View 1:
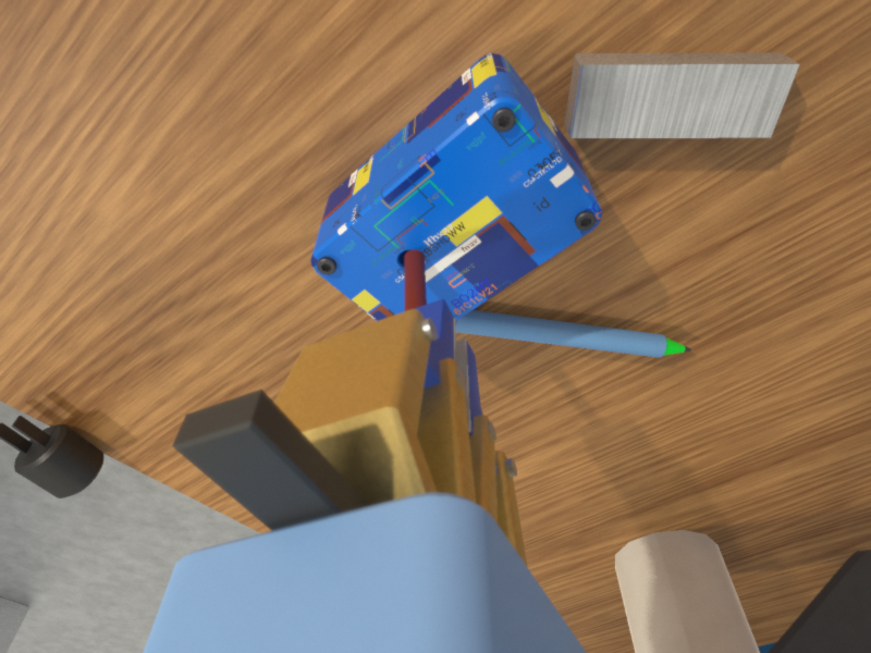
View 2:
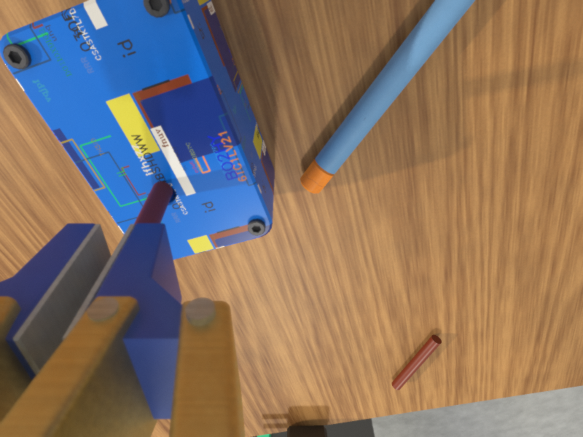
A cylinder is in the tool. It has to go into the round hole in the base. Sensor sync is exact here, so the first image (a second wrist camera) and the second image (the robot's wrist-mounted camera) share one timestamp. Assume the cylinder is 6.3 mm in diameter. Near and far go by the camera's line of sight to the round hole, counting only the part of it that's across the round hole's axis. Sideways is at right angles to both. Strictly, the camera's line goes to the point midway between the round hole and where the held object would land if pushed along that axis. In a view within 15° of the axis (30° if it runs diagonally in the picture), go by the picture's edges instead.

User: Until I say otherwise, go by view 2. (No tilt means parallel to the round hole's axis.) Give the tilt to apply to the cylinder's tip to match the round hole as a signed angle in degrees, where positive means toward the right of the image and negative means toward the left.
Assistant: +1.7°

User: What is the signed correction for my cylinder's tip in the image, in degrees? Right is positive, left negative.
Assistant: 1.7°

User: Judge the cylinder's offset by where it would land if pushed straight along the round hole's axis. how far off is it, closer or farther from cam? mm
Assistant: closer, 1.4 mm

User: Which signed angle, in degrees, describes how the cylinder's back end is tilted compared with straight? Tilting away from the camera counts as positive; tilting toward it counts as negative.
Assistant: -2.5°

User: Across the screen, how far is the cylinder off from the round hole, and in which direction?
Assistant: 1.3 mm to the left
